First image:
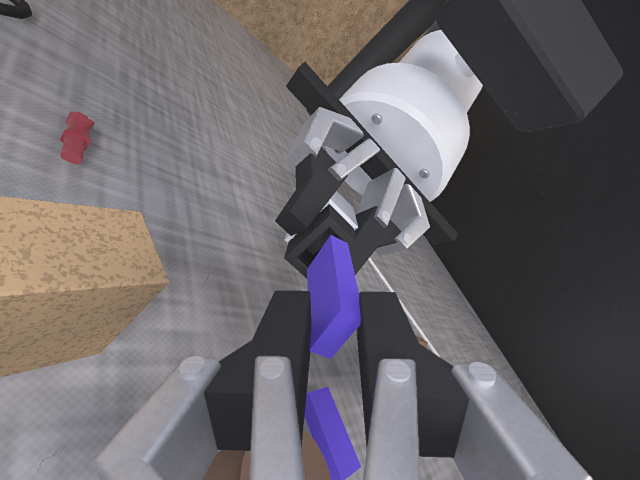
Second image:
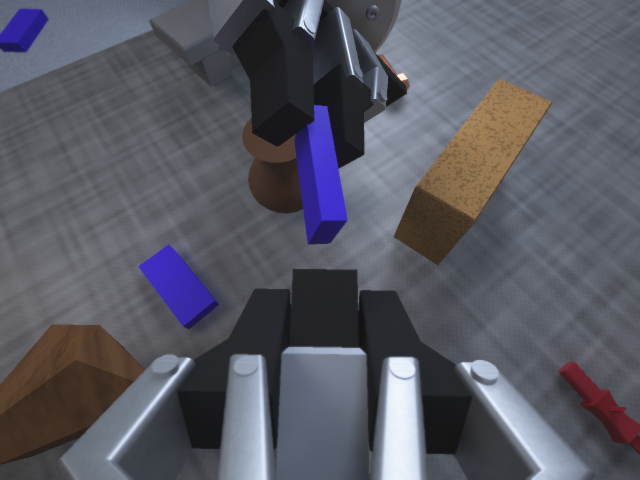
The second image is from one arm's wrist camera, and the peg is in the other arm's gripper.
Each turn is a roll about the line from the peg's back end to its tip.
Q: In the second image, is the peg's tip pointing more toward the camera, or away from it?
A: Toward

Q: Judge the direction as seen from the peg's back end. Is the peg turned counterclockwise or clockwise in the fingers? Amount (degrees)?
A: Clockwise, 31°

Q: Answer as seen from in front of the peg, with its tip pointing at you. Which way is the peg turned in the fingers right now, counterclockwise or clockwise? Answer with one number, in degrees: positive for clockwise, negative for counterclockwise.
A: -31
